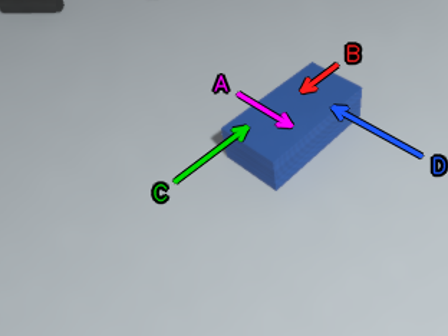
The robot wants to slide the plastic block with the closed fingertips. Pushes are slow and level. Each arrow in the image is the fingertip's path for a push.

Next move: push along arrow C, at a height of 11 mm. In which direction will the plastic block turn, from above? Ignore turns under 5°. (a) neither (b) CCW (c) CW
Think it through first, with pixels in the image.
The push goes from (175, 181) to (246, 127).
In the image, it goes mostly right.
The center of mass is at (295, 121).
The push's line passes above the center of mass.
Pushing right, above the center of mass, turns it clockwise.
Answer: c
